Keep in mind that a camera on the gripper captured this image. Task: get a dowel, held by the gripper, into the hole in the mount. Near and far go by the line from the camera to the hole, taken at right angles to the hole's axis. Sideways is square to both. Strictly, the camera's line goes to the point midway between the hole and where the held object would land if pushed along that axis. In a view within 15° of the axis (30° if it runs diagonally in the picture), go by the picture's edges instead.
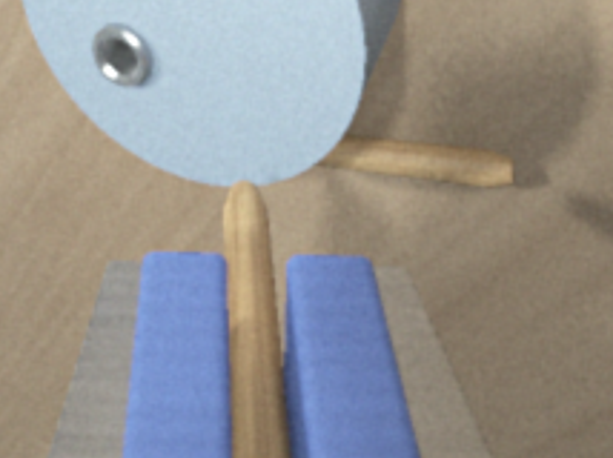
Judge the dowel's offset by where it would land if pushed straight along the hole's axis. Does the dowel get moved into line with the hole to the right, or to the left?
left
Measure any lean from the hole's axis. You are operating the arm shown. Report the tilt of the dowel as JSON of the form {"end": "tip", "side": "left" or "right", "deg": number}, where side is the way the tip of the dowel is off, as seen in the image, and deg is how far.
{"end": "tip", "side": "left", "deg": 22}
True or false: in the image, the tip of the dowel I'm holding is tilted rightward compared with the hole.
False
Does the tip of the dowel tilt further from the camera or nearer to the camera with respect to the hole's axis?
further
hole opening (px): (117, 59)
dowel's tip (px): (244, 192)
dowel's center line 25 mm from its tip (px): (259, 435)
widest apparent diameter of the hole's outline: 42 px
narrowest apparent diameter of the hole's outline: 29 px
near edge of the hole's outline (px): (125, 46)
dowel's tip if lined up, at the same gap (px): (85, 90)
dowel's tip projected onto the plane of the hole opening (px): (268, 150)
